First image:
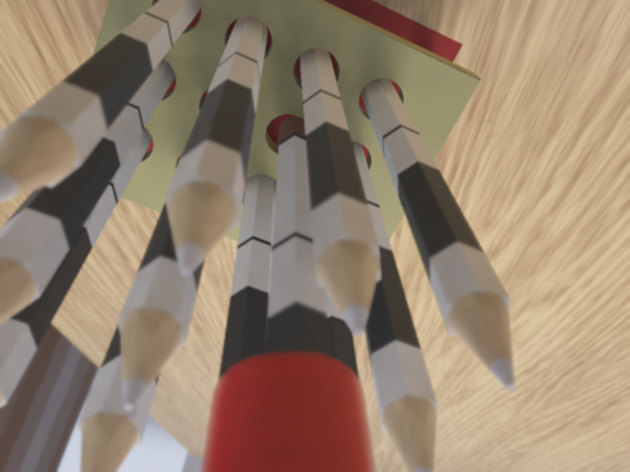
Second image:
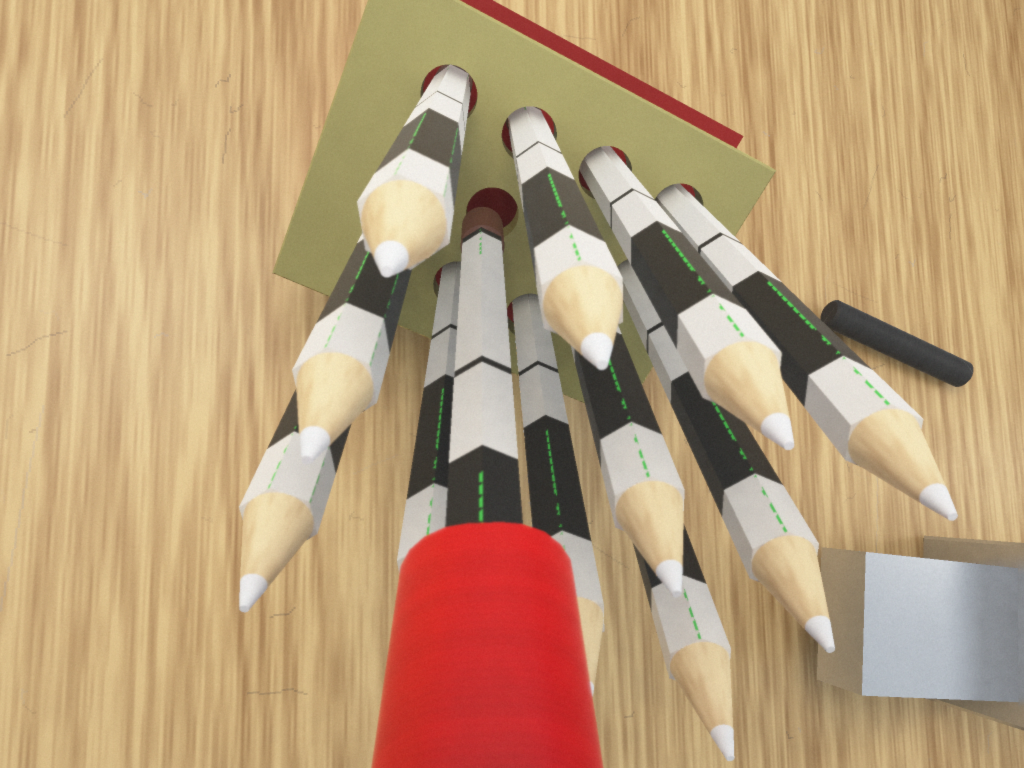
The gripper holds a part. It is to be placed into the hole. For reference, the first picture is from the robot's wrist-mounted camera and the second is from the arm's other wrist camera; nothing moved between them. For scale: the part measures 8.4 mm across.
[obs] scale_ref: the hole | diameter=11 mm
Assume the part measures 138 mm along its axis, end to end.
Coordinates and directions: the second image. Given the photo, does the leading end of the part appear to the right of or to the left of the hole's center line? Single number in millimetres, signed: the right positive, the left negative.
-2.1
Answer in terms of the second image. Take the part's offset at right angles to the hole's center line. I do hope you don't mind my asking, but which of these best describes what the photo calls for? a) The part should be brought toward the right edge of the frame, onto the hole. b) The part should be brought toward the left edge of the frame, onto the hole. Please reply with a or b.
a
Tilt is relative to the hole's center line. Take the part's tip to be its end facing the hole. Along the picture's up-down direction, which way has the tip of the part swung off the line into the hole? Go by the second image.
Upward
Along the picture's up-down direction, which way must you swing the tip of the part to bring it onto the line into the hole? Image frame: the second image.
Downward
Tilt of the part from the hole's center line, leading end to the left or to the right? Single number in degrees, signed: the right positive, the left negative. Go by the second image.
-0.3
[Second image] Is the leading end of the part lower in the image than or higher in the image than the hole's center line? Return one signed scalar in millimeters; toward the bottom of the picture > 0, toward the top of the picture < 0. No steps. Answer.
1.7
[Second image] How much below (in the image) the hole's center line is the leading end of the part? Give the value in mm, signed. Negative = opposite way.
1.7
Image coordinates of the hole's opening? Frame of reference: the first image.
(287, 135)
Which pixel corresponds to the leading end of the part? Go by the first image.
(295, 132)
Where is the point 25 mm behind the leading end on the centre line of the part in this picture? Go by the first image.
(296, 166)
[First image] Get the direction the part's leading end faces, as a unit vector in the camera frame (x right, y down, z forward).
[-0.03, -0.43, 0.90]
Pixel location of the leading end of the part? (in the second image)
(482, 225)
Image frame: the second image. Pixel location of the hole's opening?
(492, 213)
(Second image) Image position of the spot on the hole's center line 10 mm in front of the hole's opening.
(492, 227)
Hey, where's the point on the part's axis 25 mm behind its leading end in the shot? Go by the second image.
(482, 269)
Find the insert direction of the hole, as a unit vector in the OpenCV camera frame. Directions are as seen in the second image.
[-0.03, -0.47, 0.88]
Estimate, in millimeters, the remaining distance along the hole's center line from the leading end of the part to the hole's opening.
2.7 mm
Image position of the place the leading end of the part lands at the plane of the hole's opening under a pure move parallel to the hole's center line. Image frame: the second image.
(482, 221)
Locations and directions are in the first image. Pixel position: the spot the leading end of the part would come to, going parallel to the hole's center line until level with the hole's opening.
(295, 128)
